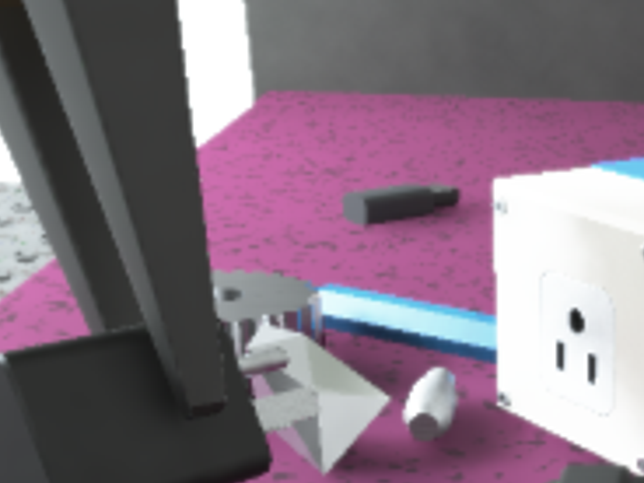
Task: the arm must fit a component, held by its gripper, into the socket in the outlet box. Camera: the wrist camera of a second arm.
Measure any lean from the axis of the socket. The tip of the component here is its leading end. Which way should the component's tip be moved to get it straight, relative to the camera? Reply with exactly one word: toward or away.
toward

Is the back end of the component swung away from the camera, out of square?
No

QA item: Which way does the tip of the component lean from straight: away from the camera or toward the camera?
The tip leans 5° away from the camera.

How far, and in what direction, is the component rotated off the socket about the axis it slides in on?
28 degrees counterclockwise

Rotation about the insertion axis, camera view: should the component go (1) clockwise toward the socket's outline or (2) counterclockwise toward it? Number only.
1

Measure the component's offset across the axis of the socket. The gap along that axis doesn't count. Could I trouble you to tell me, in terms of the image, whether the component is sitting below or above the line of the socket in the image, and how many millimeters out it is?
Above, 5 mm

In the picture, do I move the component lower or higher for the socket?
Move it lower in the picture.

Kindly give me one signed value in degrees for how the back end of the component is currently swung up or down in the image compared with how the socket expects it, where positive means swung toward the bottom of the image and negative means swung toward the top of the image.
+2°

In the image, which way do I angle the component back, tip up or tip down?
Tip down

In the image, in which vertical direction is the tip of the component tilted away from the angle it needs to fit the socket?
Up

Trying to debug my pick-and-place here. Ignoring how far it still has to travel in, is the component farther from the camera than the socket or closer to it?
Closer
